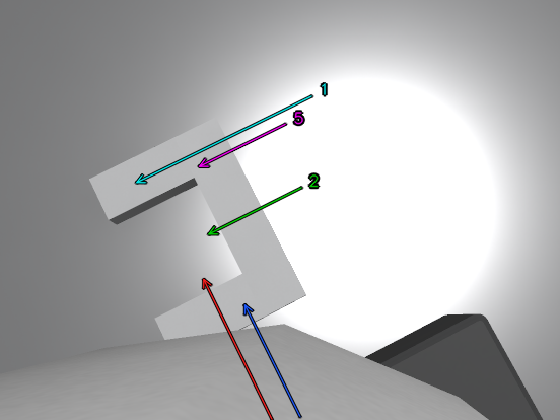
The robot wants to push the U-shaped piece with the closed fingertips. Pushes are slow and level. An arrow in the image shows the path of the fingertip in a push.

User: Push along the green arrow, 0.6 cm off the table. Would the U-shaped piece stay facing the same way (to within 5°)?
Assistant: Yes.

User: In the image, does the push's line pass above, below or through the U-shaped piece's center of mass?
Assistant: Through it

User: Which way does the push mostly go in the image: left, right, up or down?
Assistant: left

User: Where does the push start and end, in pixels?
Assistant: From (301, 187) to (208, 234)
